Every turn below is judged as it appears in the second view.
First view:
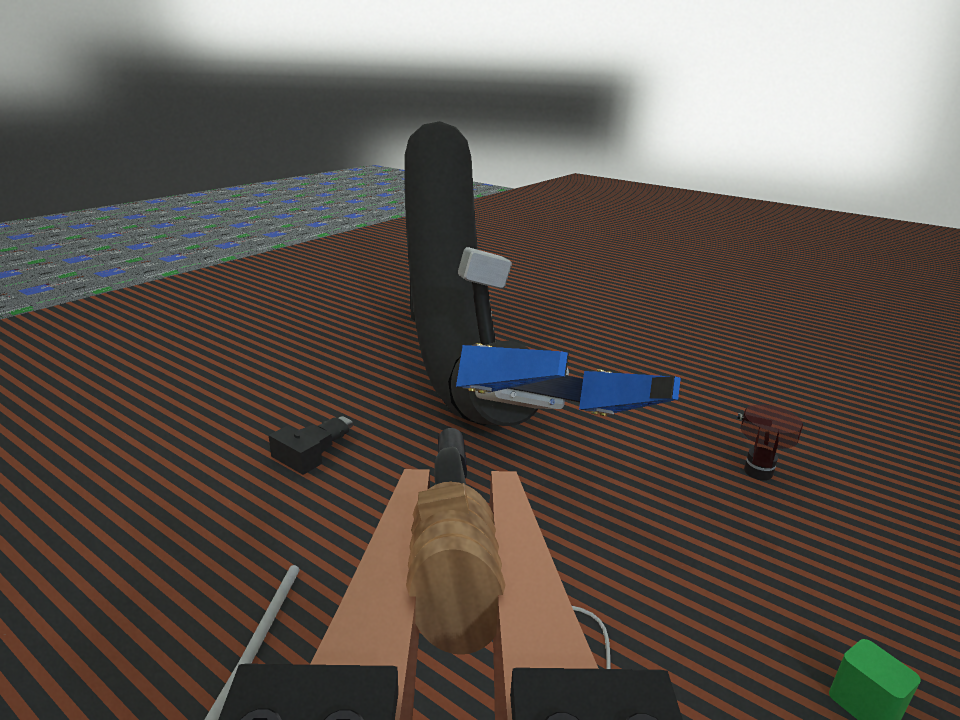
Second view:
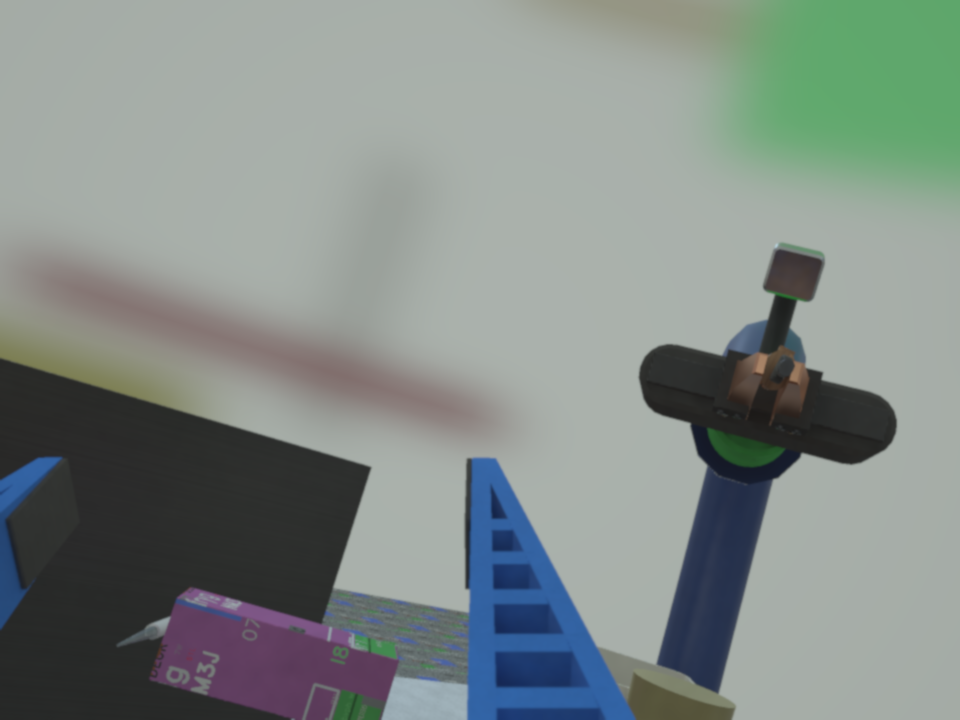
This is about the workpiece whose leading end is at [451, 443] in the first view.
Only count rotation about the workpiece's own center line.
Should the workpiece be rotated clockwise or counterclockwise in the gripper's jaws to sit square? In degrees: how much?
counterclockwise, 12°

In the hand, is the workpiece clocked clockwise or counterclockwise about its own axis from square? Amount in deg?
clockwise, 12°
